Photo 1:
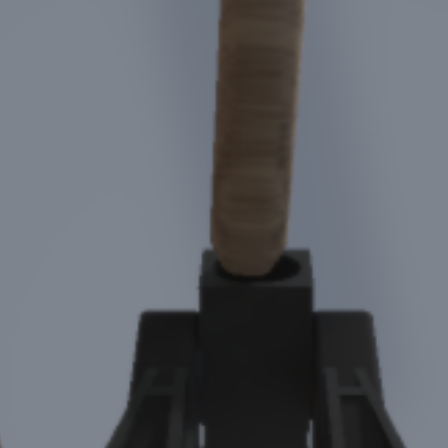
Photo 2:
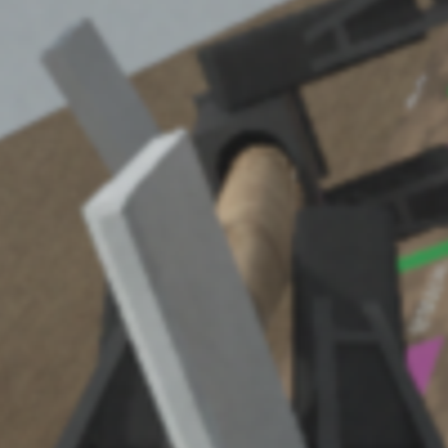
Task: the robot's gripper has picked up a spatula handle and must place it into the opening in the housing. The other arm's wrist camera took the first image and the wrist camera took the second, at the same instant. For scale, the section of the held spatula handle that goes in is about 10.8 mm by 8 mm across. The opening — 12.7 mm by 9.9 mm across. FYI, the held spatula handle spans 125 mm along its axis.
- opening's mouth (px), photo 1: (256, 266)
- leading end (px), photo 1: (246, 267)
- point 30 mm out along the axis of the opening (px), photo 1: (256, 58)
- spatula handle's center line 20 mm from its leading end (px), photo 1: (255, 131)
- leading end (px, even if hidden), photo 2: (268, 184)
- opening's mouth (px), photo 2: (257, 177)
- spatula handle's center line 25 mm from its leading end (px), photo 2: (262, 210)
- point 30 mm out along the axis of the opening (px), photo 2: (253, 222)
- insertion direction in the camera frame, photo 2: [0.05, -0.25, 0.97]
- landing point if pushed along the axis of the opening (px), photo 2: (268, 184)
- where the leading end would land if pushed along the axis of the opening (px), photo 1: (246, 269)

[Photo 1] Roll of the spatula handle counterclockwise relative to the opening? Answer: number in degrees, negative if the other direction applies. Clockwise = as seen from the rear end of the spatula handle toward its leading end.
0

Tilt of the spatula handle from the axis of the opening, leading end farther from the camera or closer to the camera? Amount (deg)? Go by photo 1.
0 deg

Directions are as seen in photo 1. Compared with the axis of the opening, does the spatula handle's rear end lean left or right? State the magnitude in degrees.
3 deg right

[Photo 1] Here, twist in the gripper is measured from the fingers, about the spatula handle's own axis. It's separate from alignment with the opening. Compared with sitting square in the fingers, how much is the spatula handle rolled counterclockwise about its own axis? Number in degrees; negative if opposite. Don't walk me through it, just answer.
+21
